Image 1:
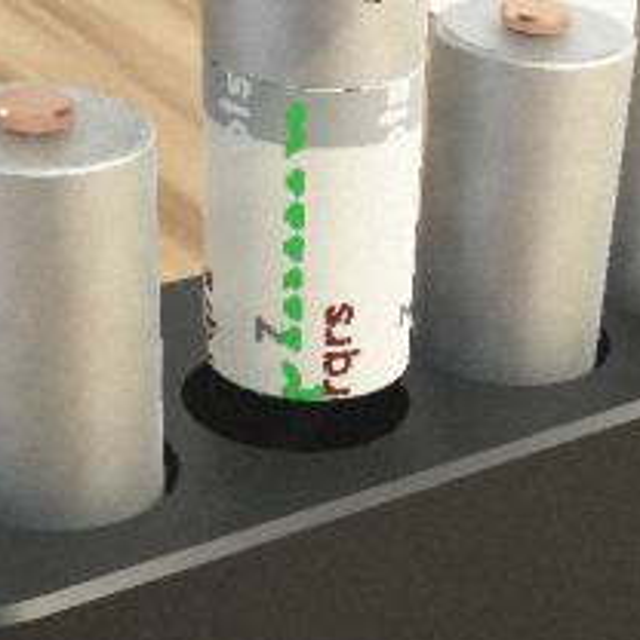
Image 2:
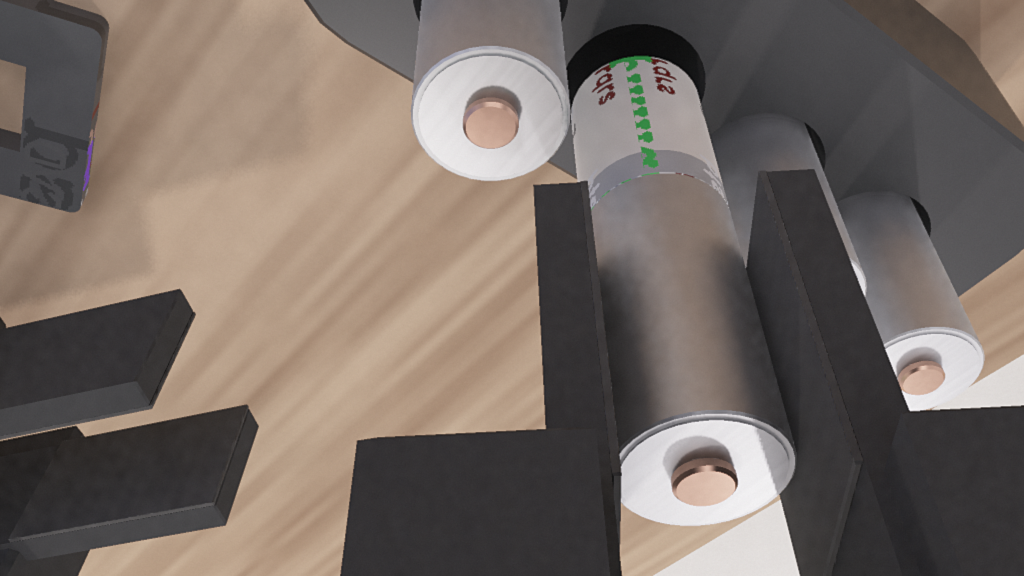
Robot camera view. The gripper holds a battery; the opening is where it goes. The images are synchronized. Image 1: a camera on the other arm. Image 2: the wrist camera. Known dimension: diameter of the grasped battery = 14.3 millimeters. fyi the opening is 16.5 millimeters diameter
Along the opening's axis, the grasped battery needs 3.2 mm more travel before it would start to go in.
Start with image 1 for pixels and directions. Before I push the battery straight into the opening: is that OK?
Yes. It's lined up and straight, so slide it straight in.
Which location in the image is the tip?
(307, 356)
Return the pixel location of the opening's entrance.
(296, 396)
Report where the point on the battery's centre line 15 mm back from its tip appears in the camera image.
(311, 146)
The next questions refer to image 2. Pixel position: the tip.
(634, 111)
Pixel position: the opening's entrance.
(632, 89)
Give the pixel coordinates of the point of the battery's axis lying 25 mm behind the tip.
(662, 258)
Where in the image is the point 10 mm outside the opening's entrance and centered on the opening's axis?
(642, 140)
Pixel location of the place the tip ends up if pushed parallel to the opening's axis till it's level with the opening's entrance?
(631, 95)
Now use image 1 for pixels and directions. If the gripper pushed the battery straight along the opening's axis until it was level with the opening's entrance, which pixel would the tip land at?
(306, 398)
